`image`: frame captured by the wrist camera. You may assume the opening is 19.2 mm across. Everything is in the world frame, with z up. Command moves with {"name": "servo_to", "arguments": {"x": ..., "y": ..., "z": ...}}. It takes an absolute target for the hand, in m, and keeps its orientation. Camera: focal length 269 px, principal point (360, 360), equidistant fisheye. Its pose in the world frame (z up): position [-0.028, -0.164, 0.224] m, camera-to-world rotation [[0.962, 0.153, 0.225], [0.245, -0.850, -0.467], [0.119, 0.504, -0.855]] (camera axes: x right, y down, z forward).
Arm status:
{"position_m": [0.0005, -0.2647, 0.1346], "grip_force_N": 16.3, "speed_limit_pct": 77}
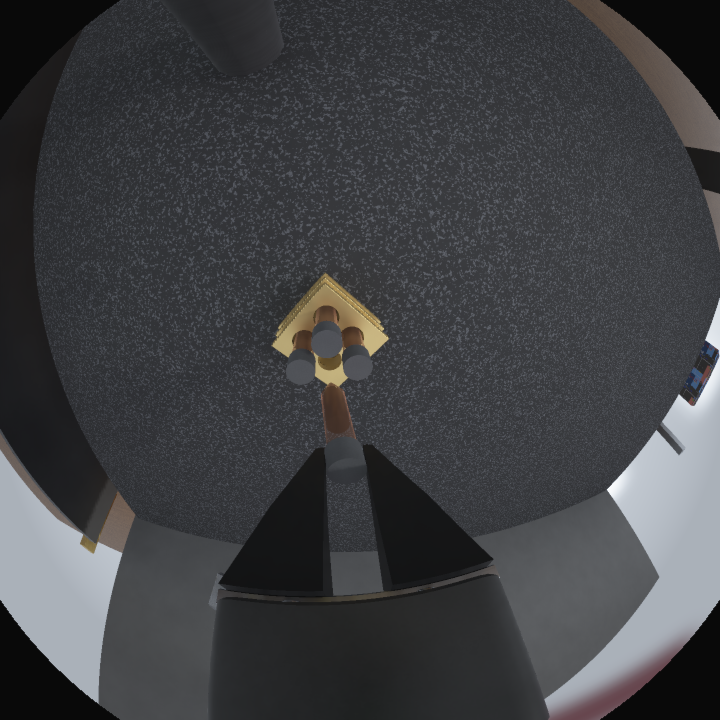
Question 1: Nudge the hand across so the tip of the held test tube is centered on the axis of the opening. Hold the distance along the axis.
{"name": "servo_to", "arguments": {"x": 0.0005, "y": -0.2647, "z": 0.1346}}
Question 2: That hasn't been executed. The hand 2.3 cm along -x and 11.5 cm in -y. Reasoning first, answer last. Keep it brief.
Now at [0.0005, -0.2647, 0.1346]
Move by [-0.0230, -0.1150, 0.0000]
x: 0.0005 - 0.0230 = -0.0225
y: -0.2647 - 0.1150 = -0.3797
z: 0.1346 + 0.0000 = 0.1346
Answer: {"name": "servo_to", "arguments": {"x": -0.0225, "y": -0.3797, "z": 0.1346}}
